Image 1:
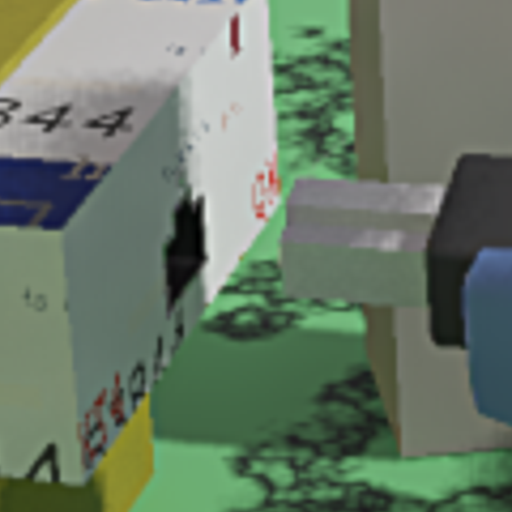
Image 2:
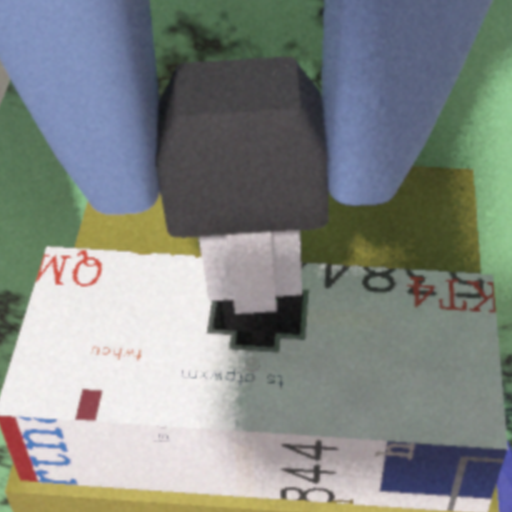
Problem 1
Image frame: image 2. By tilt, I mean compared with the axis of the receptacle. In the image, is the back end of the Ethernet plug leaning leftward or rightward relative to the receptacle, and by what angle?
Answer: Leftward, 2.4°
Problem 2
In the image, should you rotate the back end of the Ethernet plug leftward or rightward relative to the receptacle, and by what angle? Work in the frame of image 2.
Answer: Rightward, 2.4°
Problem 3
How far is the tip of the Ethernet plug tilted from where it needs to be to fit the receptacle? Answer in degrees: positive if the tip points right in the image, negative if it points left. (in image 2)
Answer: +2.4°
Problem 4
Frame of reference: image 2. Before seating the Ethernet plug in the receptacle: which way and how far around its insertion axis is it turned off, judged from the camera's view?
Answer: counterclockwise 7.5°
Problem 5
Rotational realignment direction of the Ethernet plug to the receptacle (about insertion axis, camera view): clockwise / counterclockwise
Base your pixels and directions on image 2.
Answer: clockwise
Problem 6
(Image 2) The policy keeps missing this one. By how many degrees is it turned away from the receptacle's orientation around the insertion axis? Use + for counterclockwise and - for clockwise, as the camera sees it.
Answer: 7.5°
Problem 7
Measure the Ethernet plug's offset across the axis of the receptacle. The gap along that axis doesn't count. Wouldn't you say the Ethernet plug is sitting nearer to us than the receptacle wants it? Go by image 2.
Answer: Yes
